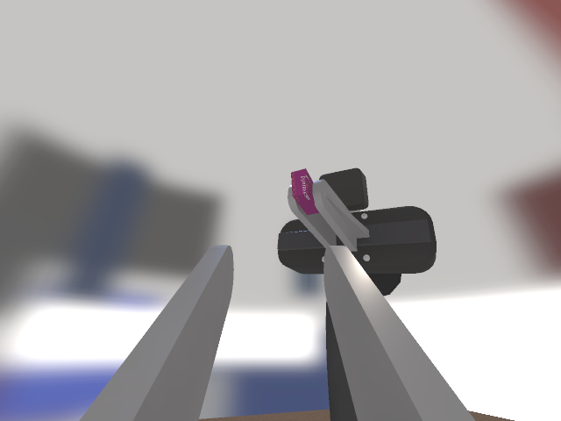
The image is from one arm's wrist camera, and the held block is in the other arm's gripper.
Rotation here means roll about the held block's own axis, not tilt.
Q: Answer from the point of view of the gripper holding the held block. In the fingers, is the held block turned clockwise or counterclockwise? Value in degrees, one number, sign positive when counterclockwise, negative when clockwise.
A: -7
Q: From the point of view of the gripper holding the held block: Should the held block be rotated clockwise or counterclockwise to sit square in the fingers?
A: counterclockwise
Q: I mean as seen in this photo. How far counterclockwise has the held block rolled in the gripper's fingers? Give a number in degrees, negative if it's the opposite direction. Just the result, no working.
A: +7
